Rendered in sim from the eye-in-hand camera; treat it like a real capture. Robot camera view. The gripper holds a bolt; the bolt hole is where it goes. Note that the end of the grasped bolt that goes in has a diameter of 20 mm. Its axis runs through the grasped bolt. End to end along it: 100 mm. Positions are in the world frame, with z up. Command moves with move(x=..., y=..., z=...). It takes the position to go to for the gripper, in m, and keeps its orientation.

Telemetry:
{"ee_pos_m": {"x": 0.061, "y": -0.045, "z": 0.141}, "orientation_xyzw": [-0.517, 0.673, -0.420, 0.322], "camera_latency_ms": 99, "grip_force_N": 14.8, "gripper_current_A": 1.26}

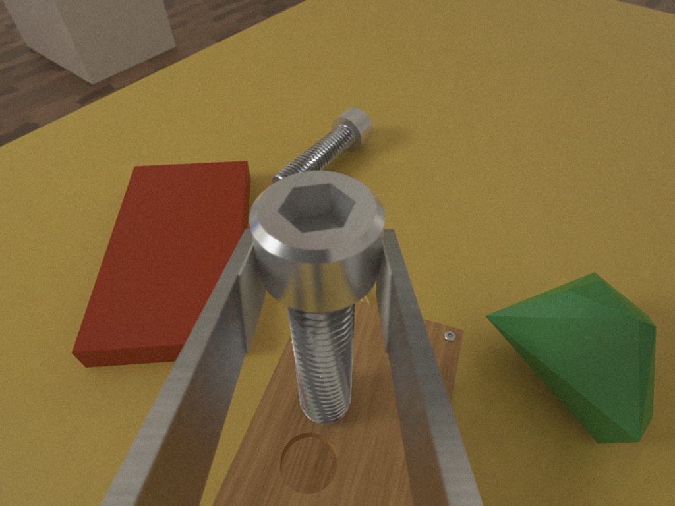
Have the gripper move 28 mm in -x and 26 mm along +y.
move(x=0.033, y=-0.019, z=0.141)
